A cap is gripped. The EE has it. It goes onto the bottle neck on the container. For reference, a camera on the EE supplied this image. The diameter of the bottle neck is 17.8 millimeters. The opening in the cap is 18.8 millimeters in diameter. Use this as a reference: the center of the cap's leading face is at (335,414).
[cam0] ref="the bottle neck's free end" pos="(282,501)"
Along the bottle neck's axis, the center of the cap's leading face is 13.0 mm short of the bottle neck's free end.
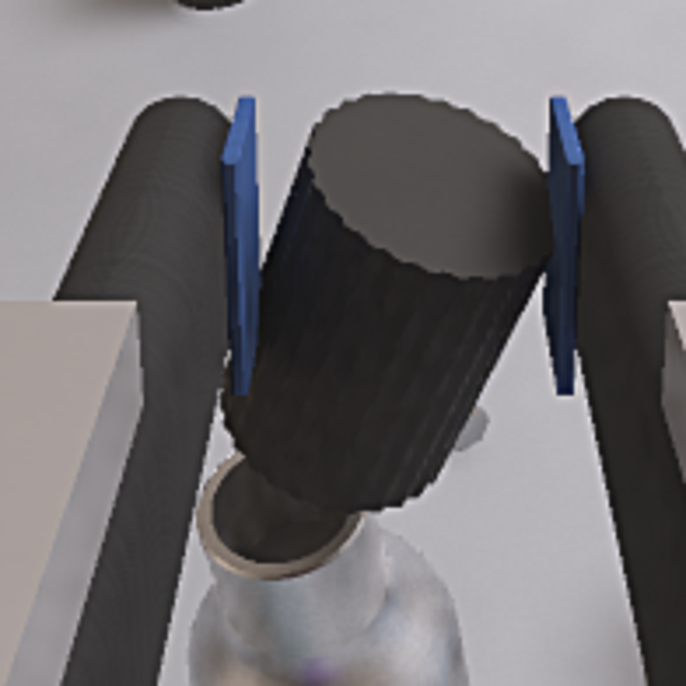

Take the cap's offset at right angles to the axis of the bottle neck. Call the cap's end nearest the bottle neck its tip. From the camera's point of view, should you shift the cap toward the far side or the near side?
The far side
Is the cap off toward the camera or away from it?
toward
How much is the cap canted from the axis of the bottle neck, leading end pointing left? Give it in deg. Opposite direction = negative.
+25
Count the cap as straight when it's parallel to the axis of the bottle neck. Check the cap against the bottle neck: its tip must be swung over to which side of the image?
Right
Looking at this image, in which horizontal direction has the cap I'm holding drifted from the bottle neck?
To the right.
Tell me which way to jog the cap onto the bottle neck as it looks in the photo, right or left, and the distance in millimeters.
Left, 7.1 millimeters
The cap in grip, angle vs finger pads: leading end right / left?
Left
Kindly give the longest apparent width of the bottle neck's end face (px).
178
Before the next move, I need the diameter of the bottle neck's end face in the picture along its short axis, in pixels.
142
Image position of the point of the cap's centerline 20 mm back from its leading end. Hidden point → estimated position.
(399,267)
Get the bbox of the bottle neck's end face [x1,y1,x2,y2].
[195, 430, 369, 578]
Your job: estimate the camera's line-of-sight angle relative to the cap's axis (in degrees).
44
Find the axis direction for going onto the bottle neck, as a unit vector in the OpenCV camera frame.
[0.12, 0.75, 0.65]
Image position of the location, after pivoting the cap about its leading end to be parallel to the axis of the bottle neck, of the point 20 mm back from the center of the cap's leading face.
(300,268)
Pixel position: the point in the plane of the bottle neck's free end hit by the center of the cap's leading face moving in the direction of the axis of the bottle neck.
(354,496)
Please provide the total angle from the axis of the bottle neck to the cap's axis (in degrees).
25
